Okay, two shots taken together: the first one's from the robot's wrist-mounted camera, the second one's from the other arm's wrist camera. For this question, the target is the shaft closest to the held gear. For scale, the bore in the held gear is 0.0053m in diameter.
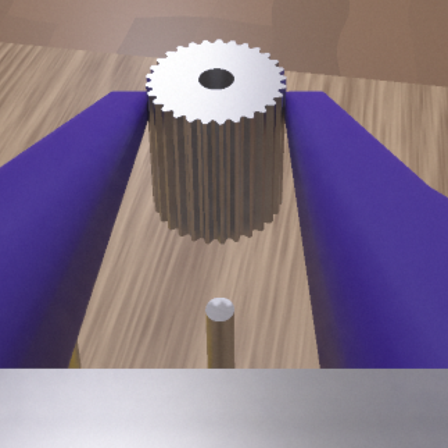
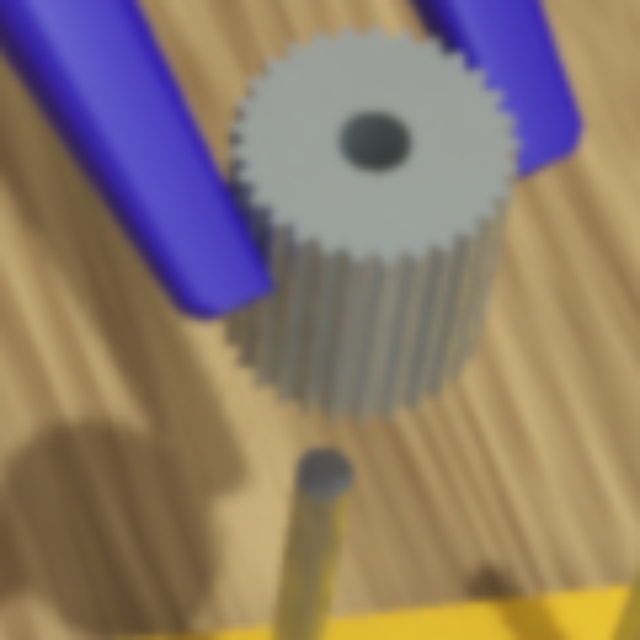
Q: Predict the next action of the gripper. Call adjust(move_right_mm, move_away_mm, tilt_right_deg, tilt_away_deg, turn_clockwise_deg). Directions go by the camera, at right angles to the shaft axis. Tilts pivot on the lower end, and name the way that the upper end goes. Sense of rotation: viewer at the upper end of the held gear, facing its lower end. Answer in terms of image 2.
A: adjust(0.1, 0.0, 0, 0, 0)
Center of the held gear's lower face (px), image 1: [218, 194]
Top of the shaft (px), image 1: [219, 309]
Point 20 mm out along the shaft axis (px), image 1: [218, 225]
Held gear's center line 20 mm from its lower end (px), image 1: [216, 93]
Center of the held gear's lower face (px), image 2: [350, 308]
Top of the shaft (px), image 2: [324, 472]
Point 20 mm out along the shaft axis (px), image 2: [344, 352]
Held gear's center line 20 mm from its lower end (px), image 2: [372, 161]
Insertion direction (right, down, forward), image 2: [-0.03, 0.55, 0.83]
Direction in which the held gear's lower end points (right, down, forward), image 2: [-0.03, 0.56, 0.83]
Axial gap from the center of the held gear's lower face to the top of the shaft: 26.7 mm
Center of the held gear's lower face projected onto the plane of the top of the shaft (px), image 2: [323, 473]
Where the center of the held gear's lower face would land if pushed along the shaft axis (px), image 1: [220, 309]
